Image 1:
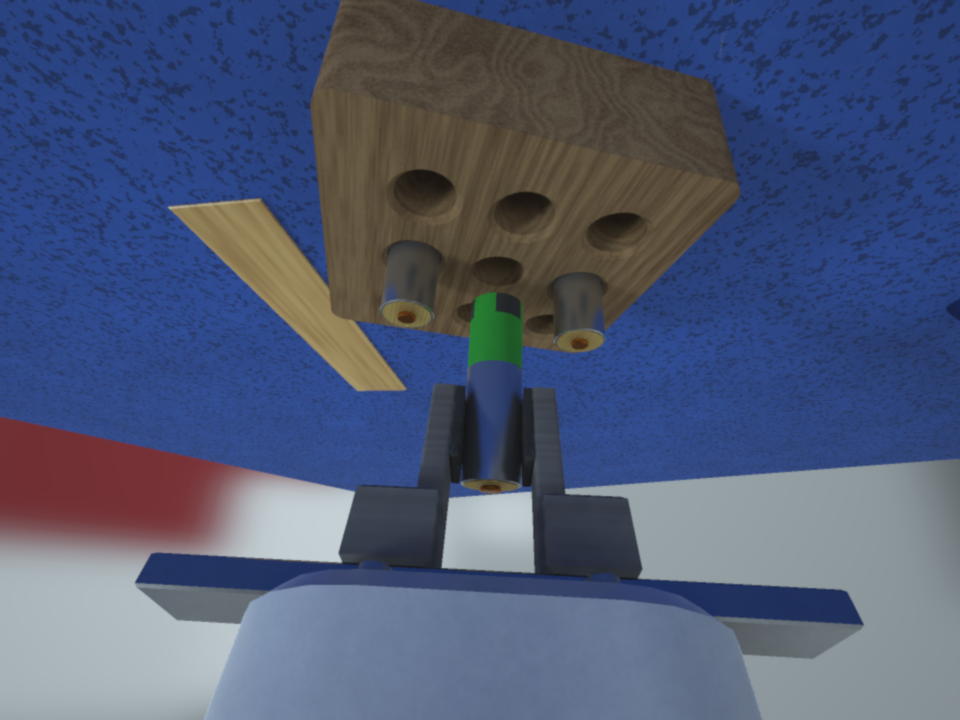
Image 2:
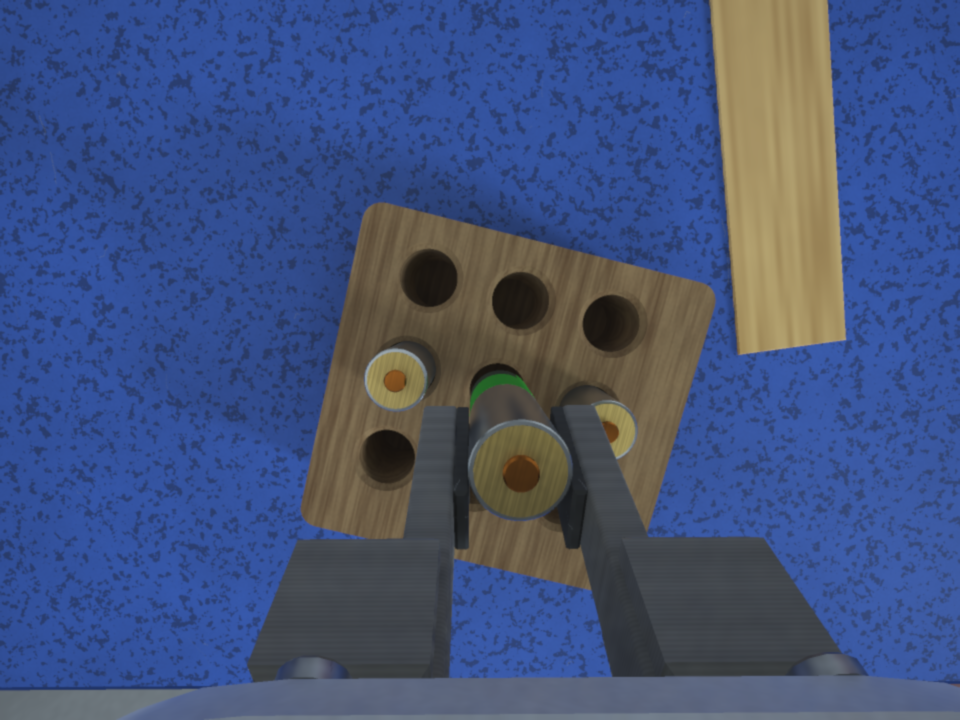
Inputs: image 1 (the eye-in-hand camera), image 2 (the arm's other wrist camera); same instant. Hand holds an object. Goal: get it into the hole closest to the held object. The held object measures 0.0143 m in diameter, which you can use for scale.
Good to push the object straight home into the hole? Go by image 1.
Yes. It's lined up and straight, so push it straight in.
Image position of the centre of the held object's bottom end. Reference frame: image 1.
(497, 305)
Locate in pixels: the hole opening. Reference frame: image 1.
(497, 275)
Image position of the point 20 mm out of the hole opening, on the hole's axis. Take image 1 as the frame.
(495, 336)
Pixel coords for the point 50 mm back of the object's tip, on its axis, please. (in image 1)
(490, 486)
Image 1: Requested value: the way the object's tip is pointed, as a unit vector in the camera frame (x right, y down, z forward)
[0.05, -0.90, 0.43]
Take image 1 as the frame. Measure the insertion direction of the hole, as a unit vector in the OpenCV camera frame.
[0.05, -0.90, 0.43]
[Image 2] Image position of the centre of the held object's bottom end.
(499, 399)
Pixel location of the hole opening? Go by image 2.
(497, 392)
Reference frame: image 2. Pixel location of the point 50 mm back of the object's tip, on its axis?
(520, 472)
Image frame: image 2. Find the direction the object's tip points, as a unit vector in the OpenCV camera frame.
[0.00, -0.11, 0.99]
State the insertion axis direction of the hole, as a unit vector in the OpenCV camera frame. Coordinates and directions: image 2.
[0.00, -0.11, 0.99]
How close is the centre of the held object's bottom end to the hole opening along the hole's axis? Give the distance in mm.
10 mm
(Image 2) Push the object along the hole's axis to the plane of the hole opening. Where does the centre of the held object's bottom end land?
(497, 392)
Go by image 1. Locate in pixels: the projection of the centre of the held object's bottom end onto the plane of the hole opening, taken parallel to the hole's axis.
(498, 276)
